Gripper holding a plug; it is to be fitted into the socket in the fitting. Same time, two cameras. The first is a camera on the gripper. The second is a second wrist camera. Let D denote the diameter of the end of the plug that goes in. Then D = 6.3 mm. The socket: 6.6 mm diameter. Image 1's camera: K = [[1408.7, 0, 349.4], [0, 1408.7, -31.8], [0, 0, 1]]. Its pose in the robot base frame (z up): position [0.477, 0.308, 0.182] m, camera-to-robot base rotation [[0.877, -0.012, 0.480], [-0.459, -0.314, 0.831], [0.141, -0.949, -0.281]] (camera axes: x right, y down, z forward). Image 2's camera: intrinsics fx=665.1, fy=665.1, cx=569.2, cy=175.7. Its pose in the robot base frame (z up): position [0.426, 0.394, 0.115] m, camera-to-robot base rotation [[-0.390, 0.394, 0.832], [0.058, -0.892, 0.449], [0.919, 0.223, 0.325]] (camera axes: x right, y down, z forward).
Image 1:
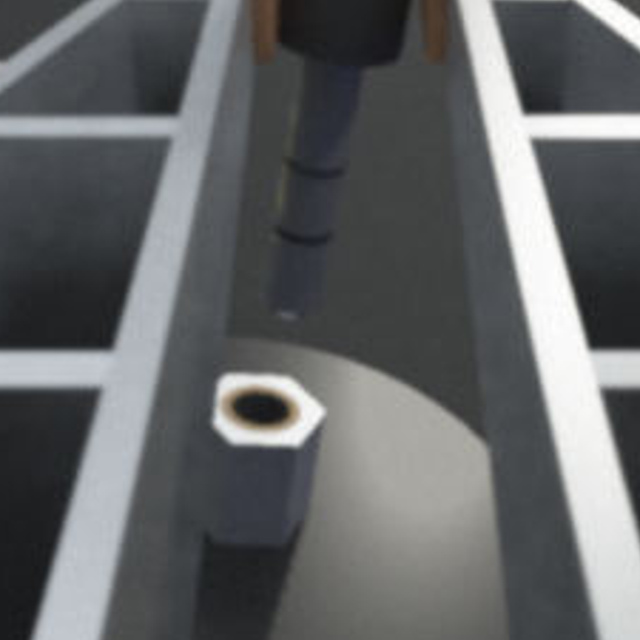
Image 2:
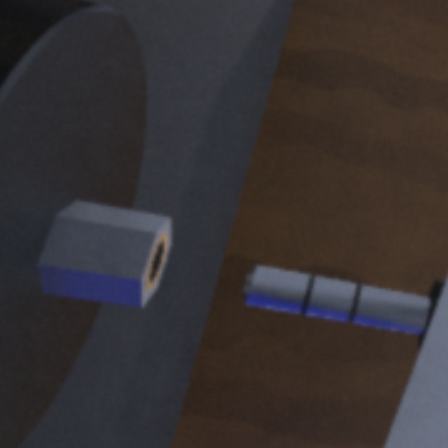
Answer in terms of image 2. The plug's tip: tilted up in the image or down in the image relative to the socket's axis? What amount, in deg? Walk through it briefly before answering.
Tip at (245, 283)
30 mm back along its center line: (429, 316)
If it were straight, that would be at (430, 313)
The difference has a component of 3.8 px down in the image
At about 5.87 px/mm, that's 3.8 / 5.87 = 0.6 mm
Its rear end leans asin(0.6 / 30) = 1° that way, so its tip points up in the image
=> Up, 1°
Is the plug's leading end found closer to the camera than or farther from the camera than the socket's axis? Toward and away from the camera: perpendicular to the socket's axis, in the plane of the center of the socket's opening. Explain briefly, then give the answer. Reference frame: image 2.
Image 2: tip at (245, 283), socket at (156, 261)
Image 1: tip at (289, 306), socket at (261, 408)
Let g be the gap along the axis, d the offset away from image 2's camera, and s the offset downward in image 2
s ≈ 1.2 mm
In image 2 it looks 12.8 mm out along the axis: 0.98 g + 0.18 d = 12.8
In image 1 it looks 1.4 mm across the axis (right is positive): 0.73 d + 0.69 s = 1.4
Solving: g = 12.9 mm, d = 0.8 mm
=> Farther
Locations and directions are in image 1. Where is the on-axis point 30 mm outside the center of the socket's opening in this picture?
(297, 155)
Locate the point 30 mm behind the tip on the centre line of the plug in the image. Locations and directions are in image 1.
(336, 42)
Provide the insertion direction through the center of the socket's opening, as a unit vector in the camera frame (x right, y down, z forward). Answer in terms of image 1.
[-0.14, 0.95, 0.28]
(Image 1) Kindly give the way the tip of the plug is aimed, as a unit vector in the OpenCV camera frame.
[-0.17, 0.94, 0.28]
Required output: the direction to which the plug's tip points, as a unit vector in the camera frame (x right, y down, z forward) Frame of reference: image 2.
[-0.91, -0.25, -0.34]
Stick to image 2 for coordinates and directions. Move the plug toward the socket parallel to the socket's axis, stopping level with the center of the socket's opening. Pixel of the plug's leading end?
(155, 269)
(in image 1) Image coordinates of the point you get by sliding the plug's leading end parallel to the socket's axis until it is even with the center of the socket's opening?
(273, 412)
